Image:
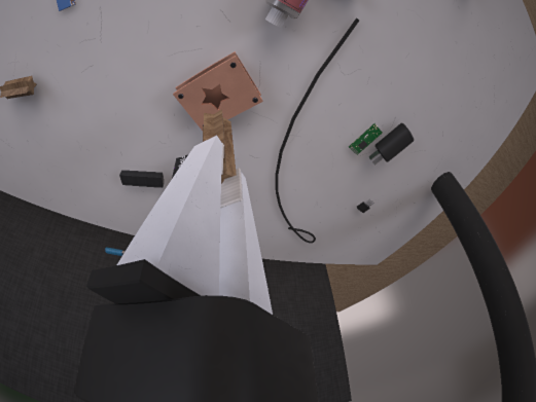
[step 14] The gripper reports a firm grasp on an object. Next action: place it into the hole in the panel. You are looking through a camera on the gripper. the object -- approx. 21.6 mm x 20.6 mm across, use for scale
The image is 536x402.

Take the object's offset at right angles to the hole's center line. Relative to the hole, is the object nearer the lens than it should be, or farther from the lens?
Nearer

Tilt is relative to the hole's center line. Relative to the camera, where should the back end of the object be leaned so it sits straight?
Toward the camera

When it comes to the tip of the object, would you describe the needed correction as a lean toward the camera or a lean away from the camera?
Away

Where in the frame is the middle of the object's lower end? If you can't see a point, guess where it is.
(215, 119)

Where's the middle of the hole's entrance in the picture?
(214, 97)

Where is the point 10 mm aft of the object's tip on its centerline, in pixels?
(215, 128)

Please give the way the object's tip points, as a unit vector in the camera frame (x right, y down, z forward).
[-0.07, -0.75, 0.66]

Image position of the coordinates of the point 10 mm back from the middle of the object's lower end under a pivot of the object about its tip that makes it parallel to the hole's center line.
(215, 126)

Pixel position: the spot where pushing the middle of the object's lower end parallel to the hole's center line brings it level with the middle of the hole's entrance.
(217, 95)
